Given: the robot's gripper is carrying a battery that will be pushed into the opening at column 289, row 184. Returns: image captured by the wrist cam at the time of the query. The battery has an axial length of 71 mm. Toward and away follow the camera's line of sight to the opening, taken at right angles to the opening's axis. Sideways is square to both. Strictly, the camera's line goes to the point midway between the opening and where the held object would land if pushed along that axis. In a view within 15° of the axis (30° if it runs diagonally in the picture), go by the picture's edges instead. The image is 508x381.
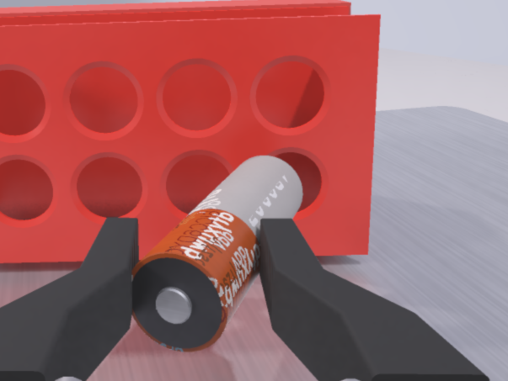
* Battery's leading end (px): (266, 190)
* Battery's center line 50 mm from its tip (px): (209, 260)
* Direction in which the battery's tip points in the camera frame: [0.38, -0.24, 0.89]
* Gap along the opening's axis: 20.4 mm
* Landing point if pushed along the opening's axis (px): (259, 168)
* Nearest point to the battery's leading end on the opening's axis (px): (300, 208)

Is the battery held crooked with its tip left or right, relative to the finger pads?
Right

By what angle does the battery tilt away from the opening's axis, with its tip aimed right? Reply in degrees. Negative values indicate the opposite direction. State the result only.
19

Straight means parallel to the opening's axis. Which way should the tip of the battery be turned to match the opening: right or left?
Left

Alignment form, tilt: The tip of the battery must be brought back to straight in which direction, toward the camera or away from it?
The tip must be brought back 9° toward the camera.

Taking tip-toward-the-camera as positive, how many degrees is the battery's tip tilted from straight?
-9 degrees

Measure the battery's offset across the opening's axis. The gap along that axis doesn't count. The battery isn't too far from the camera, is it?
No, it isn't.
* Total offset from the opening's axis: 11.4 mm
